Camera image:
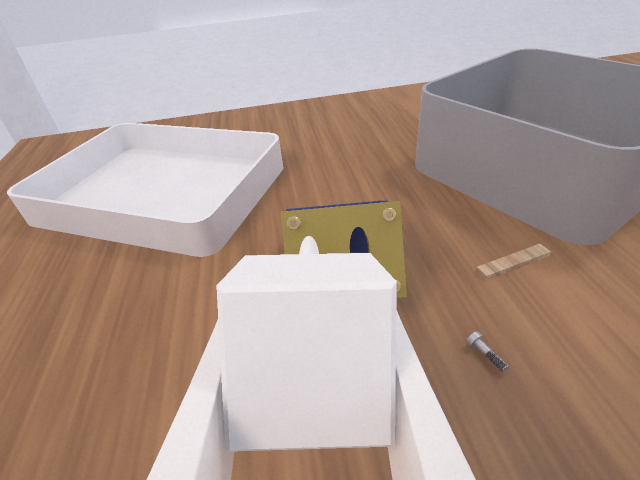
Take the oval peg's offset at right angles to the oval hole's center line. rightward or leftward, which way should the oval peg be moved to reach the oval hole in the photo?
rightward

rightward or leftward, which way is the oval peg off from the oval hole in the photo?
leftward

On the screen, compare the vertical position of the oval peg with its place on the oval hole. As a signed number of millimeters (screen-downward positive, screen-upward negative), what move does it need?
-2.7 mm

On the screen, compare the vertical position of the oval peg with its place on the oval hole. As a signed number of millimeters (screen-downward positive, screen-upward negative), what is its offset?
+2.7 mm

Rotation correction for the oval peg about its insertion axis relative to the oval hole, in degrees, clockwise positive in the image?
-4

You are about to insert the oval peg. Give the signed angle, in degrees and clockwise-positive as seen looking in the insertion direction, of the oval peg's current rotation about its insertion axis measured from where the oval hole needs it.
+4°

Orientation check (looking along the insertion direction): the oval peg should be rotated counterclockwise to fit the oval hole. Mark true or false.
True

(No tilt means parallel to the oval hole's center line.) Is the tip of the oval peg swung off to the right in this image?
No.

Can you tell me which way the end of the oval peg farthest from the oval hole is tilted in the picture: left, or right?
Right

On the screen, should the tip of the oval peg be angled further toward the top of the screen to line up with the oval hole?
No
